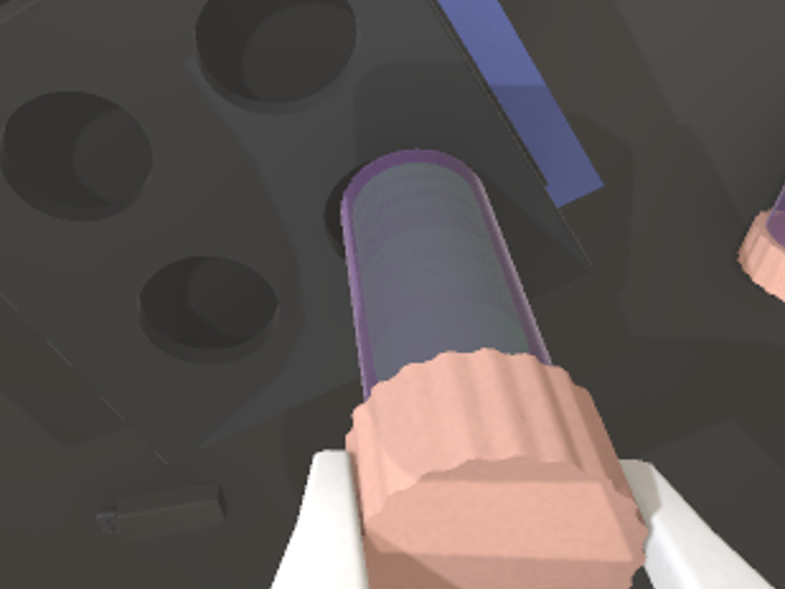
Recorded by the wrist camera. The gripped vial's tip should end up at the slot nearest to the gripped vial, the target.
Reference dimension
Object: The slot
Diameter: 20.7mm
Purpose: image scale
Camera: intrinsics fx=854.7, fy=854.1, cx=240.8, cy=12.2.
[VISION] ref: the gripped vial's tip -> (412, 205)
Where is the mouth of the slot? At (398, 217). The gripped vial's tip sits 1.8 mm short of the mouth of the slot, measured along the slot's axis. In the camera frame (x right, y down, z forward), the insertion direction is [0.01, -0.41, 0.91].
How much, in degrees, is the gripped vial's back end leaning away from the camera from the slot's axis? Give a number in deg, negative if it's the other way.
0
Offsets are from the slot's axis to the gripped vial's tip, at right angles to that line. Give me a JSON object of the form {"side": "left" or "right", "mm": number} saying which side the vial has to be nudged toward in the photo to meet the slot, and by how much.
{"side": "left", "mm": 2.1}
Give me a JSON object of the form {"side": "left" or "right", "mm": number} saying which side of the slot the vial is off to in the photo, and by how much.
{"side": "right", "mm": 2.1}
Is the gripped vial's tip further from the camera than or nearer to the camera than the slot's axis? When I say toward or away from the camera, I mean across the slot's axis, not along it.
nearer
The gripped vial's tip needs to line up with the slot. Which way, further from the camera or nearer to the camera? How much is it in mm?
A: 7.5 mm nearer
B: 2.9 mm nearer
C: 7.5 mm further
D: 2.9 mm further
D
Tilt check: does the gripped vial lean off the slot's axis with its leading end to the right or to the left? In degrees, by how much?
1° right
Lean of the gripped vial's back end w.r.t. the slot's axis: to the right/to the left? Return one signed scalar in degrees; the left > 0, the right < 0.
1
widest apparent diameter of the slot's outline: 152 px
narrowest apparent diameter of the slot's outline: 121 px
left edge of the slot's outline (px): (325, 233)
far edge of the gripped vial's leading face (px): (425, 254)
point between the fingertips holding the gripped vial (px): (479, 469)
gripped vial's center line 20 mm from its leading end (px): (439, 315)
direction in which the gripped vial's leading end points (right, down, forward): [0.03, -0.41, 0.91]
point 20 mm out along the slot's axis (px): (426, 325)
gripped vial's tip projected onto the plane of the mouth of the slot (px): (409, 197)
